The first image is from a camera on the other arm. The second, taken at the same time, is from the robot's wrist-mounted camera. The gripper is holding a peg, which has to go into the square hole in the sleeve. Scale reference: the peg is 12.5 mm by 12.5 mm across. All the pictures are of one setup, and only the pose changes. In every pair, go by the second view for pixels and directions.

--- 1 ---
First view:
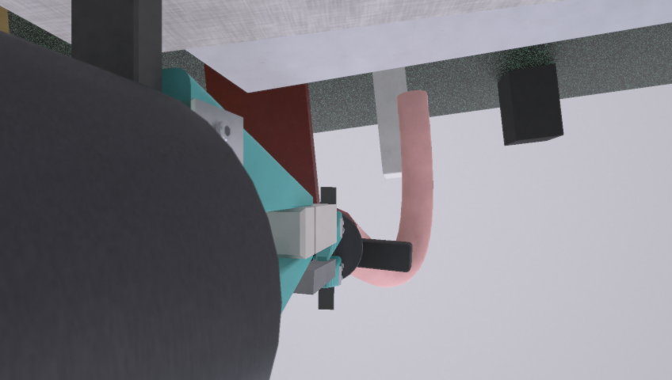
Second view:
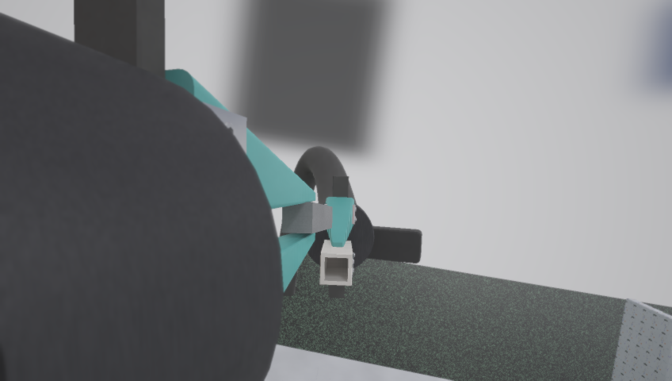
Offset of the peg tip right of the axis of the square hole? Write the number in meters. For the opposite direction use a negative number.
-0.0085
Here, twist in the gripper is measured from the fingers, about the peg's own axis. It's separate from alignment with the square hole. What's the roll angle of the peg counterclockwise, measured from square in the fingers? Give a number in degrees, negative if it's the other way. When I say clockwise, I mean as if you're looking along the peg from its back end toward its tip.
0.3
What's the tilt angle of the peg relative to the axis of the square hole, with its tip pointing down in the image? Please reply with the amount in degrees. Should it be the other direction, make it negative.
6.1
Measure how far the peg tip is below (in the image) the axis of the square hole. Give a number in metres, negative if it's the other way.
-0.0317
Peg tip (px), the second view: (321, 217)
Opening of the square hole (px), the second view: (336, 269)
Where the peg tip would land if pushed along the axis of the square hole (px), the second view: (322, 216)
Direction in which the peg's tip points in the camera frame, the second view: [0.12, 0.07, 0.99]

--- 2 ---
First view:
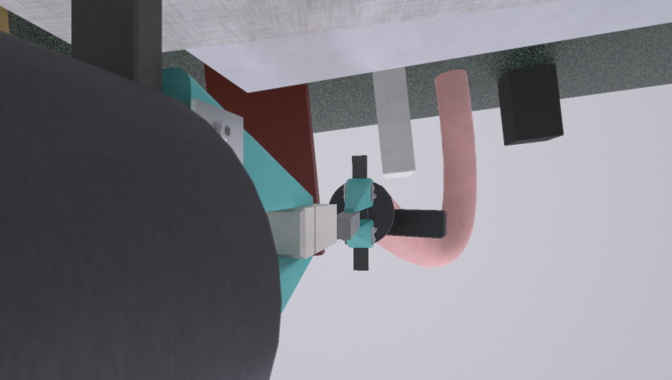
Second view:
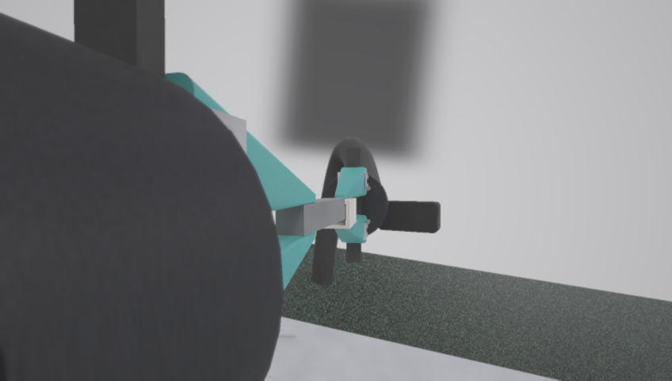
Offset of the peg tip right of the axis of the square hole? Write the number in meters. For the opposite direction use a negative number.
0.0041
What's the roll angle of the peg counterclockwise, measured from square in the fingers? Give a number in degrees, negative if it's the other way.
1.5
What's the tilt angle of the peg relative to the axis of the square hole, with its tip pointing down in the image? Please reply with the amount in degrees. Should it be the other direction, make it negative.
-0.4
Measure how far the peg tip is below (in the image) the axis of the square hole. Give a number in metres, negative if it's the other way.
-0.0059
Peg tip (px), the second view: (334, 208)
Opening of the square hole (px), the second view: (335, 214)
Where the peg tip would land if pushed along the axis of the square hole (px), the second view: (341, 205)
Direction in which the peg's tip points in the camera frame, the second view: [0.28, -0.03, 0.96]

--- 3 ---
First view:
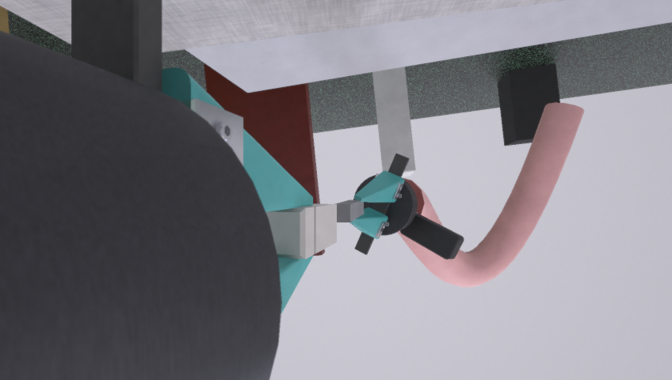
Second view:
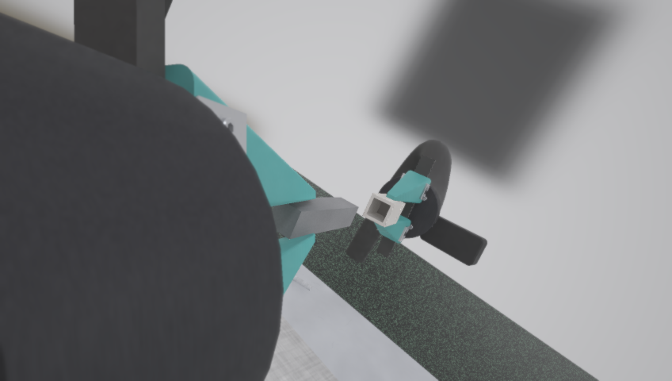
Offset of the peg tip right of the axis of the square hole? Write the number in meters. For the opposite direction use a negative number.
-0.0040
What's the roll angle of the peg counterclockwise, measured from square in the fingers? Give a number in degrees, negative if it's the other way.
-24.6
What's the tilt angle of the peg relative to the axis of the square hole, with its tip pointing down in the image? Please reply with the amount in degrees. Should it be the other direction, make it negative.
-0.5
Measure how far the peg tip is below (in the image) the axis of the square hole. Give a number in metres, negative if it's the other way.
-0.0008
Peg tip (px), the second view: (345, 211)
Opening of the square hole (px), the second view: (378, 210)
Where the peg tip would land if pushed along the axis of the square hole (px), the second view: (373, 208)
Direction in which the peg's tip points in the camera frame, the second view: [0.42, 0.01, 0.91]

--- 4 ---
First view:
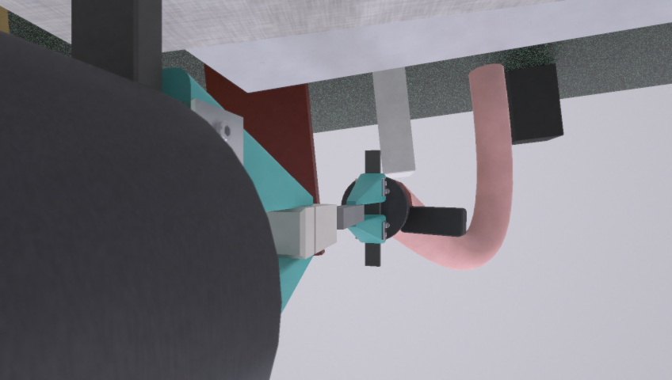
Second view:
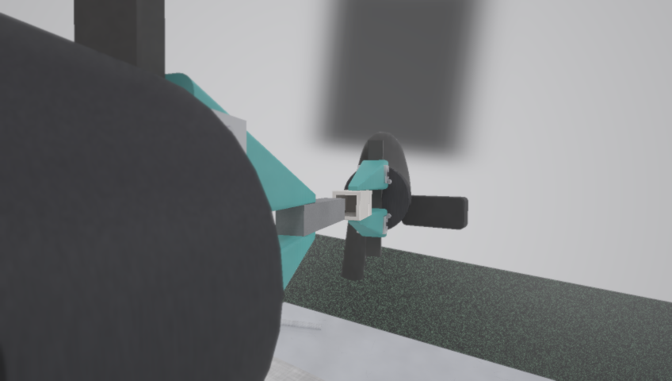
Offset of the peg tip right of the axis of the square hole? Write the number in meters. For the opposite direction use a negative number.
0.0000
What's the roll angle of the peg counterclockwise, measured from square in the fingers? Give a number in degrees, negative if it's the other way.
0.0
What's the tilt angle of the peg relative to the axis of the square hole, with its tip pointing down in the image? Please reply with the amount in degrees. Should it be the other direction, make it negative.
0.0
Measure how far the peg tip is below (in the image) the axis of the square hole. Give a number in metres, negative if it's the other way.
0.0000
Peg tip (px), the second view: (334, 208)
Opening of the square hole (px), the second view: (345, 205)
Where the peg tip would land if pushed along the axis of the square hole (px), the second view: (345, 205)
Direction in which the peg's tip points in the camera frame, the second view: [0.28, -0.03, 0.96]

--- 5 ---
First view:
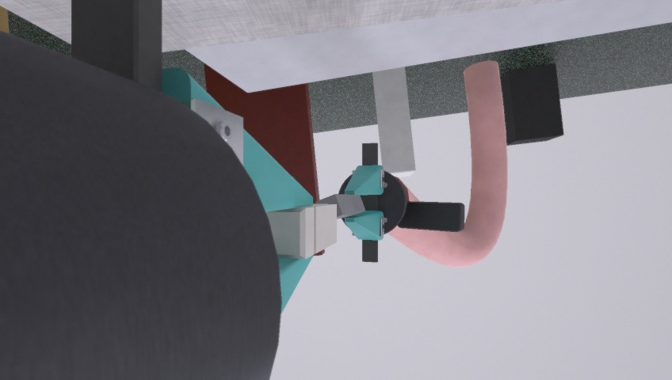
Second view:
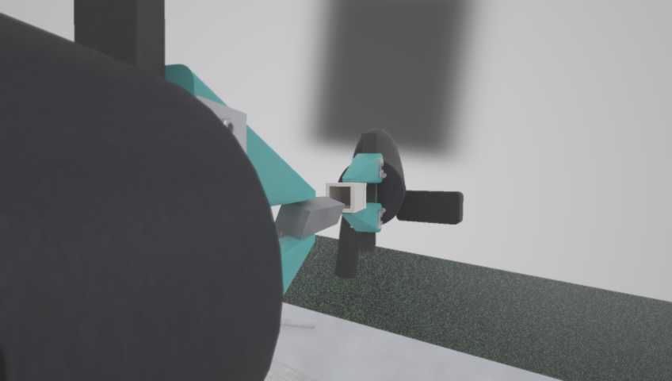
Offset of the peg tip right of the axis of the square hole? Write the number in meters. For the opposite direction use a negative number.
-0.0002
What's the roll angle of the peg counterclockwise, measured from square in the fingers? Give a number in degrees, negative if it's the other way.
-20.6
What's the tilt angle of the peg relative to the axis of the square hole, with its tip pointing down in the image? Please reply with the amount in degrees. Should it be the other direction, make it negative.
0.9
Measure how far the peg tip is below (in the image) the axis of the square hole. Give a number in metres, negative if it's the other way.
0.0067
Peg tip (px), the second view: (331, 209)
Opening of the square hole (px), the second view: (339, 197)
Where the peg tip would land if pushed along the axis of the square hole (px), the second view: (339, 207)
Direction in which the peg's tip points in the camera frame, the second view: [0.25, -0.01, 0.97]
